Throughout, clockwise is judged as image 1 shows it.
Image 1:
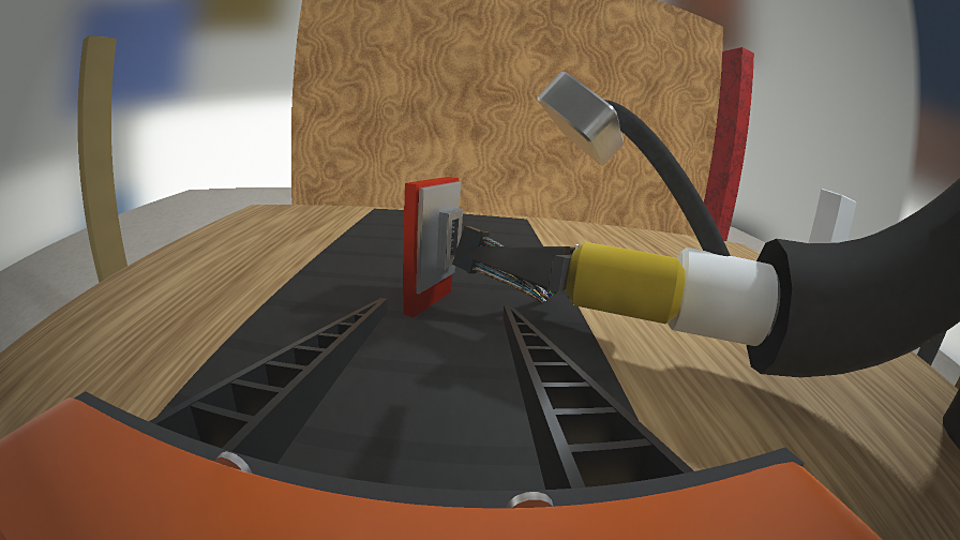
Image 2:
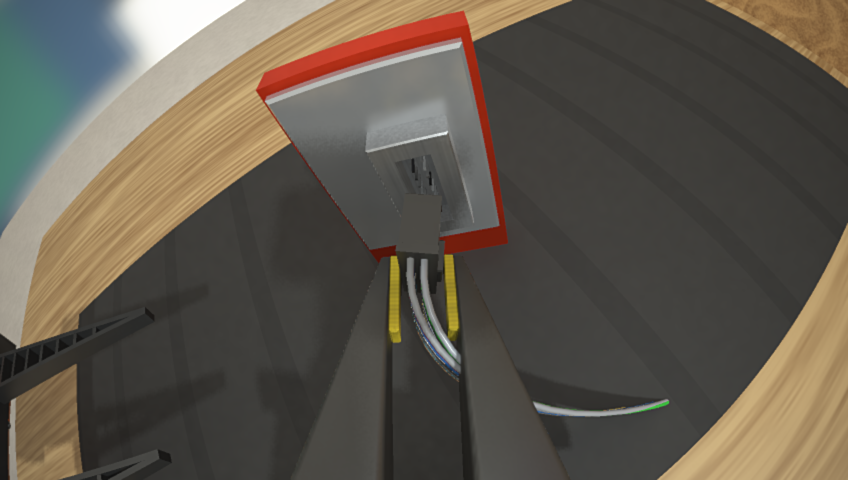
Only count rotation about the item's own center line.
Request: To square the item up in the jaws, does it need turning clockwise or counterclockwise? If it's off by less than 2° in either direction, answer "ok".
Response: ok
